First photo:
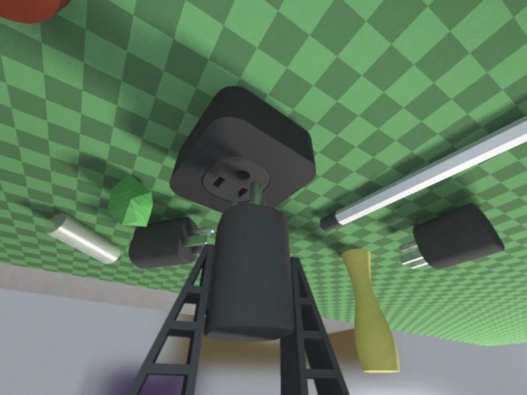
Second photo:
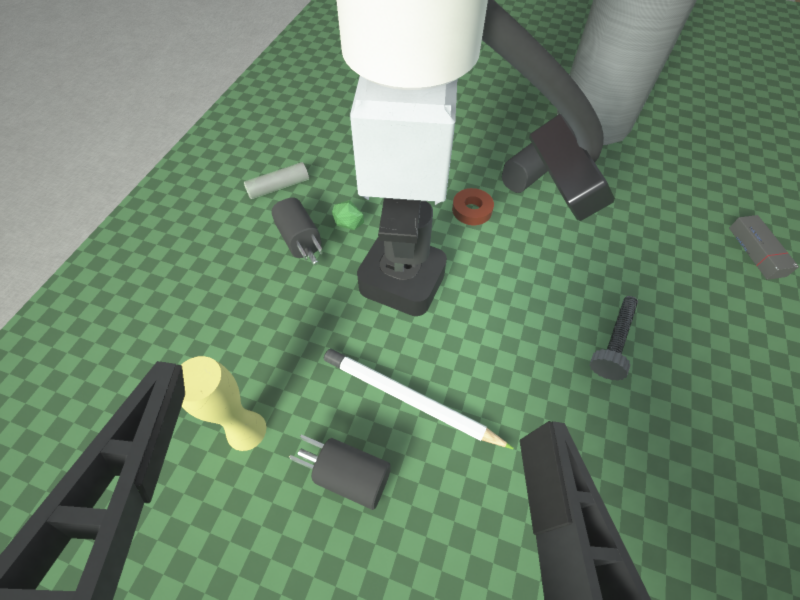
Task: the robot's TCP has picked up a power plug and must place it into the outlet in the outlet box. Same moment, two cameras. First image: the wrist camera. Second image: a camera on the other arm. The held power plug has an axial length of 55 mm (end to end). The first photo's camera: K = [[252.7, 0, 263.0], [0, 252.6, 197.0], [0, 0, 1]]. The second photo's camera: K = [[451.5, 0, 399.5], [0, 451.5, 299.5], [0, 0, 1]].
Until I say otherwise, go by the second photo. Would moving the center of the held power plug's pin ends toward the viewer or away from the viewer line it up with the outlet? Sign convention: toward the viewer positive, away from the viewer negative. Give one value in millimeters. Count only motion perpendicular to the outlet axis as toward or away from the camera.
-7.2

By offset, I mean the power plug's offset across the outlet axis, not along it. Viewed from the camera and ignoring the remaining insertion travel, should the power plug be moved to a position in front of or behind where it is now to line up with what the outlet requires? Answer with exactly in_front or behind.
behind

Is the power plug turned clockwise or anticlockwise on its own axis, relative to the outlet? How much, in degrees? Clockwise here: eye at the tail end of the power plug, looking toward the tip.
18.9 degrees anticlockwise

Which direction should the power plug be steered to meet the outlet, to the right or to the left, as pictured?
It should be steered to the left.

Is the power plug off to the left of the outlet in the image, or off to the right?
It's off to the right.
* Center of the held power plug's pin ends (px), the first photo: x=252, y=191
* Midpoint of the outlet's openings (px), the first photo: x=235, y=182
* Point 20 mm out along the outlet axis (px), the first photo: x=231, y=218
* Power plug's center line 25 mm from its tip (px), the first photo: x=250, y=244
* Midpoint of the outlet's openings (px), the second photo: x=400, y=262
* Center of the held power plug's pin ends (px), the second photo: x=406, y=264
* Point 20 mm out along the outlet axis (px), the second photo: x=400, y=245
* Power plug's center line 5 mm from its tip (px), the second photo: x=406, y=260
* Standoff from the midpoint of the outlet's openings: 7.7 mm
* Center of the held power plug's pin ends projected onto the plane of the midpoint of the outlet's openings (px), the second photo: x=406, y=270
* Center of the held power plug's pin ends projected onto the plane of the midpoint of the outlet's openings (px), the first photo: x=252, y=178

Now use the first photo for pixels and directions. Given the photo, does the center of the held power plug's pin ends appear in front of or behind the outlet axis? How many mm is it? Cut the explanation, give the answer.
3.6 mm in front
